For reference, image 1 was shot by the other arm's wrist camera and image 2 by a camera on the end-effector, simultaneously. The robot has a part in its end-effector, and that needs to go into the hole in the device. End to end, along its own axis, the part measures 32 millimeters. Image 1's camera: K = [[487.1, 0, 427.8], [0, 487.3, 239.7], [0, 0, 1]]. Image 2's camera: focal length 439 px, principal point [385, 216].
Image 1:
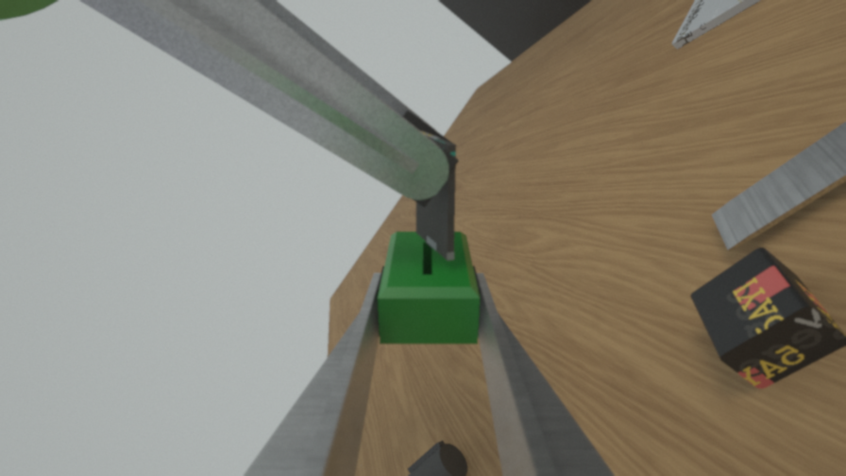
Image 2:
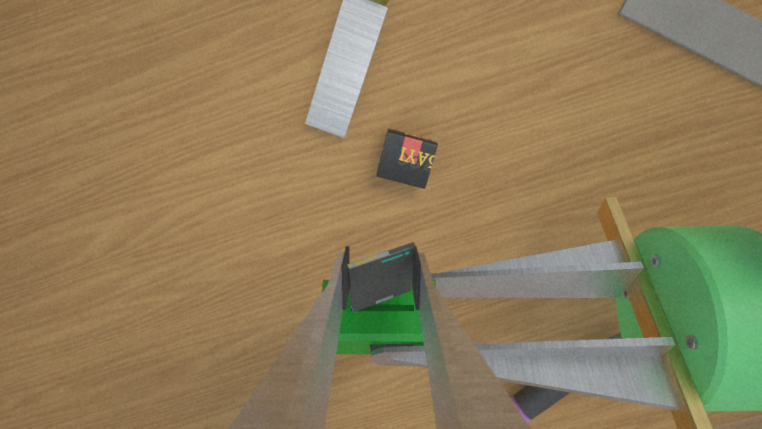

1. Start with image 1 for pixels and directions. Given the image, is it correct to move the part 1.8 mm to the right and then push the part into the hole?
Not yet. That move goes the wrong way. Roll the part 22° clockwise, as seen from its tail end. Move the part 1.8 mm to the left. Then guide it straight in.
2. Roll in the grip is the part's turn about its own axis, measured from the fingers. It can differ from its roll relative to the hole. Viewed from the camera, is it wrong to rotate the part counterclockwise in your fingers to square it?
Yes
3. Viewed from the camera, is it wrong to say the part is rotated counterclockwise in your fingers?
No
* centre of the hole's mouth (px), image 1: [427, 257]
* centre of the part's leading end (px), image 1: [433, 245]
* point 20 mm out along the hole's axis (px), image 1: [427, 192]
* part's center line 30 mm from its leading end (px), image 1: [434, 144]
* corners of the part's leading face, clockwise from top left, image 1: [416, 233], [422, 232], [453, 259], [447, 261]
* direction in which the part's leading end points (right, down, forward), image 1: [0.00, 0.93, 0.36]
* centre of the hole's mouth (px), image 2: [382, 307]
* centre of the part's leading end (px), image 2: [381, 299]
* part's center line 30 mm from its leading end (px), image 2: [381, 258]
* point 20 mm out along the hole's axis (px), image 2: [382, 282]
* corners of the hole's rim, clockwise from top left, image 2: [351, 304], [413, 304], [414, 311], [350, 310]
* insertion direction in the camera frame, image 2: [-0.01, 0.61, 0.79]
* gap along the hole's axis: 3.5 mm
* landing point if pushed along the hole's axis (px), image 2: [381, 303]
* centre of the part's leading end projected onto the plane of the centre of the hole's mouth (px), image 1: [433, 256]
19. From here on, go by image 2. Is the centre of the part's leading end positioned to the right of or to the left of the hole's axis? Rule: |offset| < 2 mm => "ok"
ok
